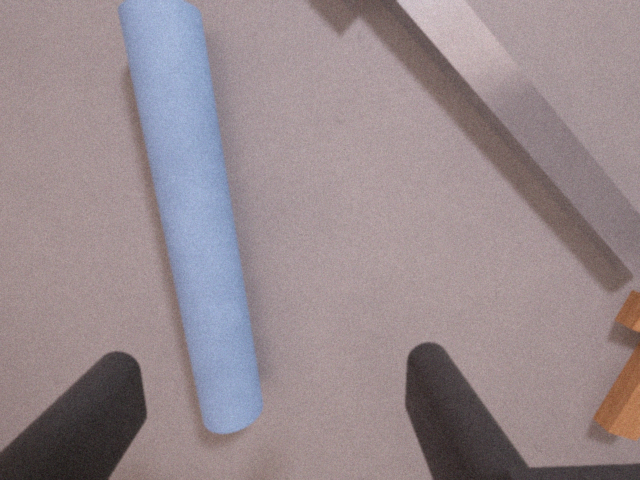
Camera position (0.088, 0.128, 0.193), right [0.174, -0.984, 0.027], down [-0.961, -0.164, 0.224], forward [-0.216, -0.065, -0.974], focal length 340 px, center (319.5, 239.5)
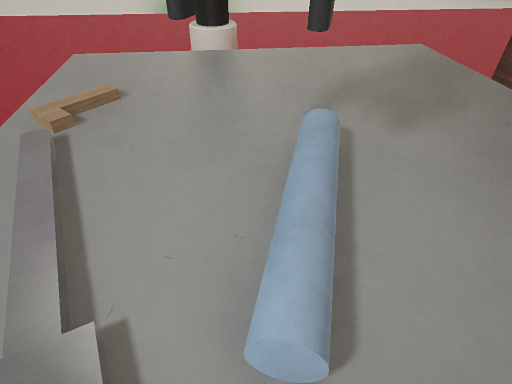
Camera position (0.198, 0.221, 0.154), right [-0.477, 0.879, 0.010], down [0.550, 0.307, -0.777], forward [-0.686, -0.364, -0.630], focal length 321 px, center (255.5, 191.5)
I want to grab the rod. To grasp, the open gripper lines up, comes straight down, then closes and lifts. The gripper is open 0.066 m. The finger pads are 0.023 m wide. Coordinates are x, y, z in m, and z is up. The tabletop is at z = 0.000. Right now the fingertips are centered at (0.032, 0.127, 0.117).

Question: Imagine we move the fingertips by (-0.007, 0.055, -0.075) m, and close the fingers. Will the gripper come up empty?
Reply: Yes.

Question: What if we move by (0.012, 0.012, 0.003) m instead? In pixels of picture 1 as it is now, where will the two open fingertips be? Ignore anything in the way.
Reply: (92, 346) and (372, 338)

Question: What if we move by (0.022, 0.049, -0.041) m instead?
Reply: (61, 236) and (252, 232)

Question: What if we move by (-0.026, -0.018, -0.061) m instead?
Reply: (246, 357) and (393, 353)

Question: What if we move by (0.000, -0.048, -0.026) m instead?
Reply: (326, 358) and (519, 352)
